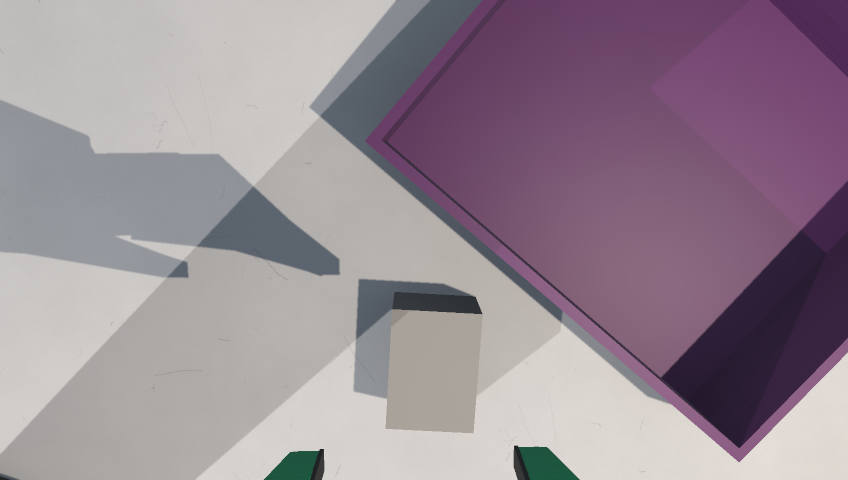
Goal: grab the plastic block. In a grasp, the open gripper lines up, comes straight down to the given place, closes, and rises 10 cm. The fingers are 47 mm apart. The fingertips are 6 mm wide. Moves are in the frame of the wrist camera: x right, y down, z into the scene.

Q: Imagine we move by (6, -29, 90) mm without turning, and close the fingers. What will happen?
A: It slips out as the fingers close.
